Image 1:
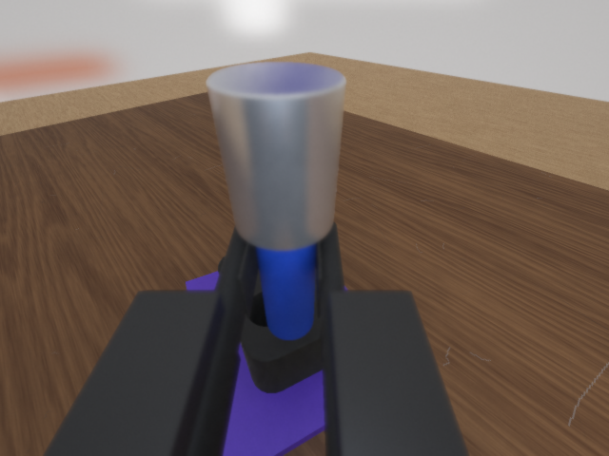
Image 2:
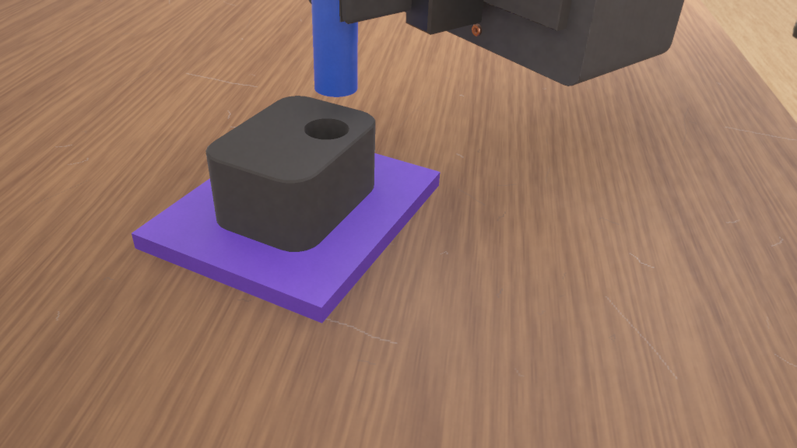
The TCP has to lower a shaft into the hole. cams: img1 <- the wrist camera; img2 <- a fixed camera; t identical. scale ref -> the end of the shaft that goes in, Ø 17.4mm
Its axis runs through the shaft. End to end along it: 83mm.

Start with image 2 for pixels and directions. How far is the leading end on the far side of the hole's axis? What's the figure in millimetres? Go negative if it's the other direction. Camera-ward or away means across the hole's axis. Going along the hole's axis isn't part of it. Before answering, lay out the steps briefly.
Image 2: leading end at (336, 88), hole at (326, 128)
Image 1: leading end at (290, 317), hole at (267, 307)
Let g be the gap along the axis, d the offset away from image 2's camera, and s the offset to the right in image 2
s ≈ 4.1 mm
In image 2 it looks 16.3 mm out along the axis: 0.89 g + 0.47 d = 16.3
In image 1 it looks -5.3 mm out along the axis: 0.57 g - 0.59 d - 0.58 s = -5.3
Solving: g = 10.4 mm, d = 15.0 mm
=> 15.0

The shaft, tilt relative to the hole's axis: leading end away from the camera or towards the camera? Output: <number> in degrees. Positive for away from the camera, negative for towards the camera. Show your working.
If it were straight, the shaft would be seen about 66° from end-on
It's seen about 67° from end-on
Its back end leans 67 - 66 = 1° away from the camera, so its leading end points towards the camera
=> -1

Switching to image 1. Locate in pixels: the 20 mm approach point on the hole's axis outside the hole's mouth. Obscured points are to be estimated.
(263, 277)

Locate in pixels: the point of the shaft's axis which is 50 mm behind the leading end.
(284, 213)

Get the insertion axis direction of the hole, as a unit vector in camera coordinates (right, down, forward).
[0.00, 0.78, 0.63]

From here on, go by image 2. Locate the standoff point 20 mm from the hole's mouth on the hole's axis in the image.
(325, 81)

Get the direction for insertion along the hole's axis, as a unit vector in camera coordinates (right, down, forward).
[-0.04, 0.81, 0.59]

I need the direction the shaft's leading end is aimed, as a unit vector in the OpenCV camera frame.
[-0.04, 0.82, 0.58]

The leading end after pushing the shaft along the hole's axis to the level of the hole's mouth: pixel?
(336, 111)

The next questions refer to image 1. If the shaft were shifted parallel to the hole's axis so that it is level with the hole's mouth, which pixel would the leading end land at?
(291, 332)

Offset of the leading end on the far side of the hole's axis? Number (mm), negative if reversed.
-13.2

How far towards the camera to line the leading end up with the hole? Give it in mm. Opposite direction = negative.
-13.2
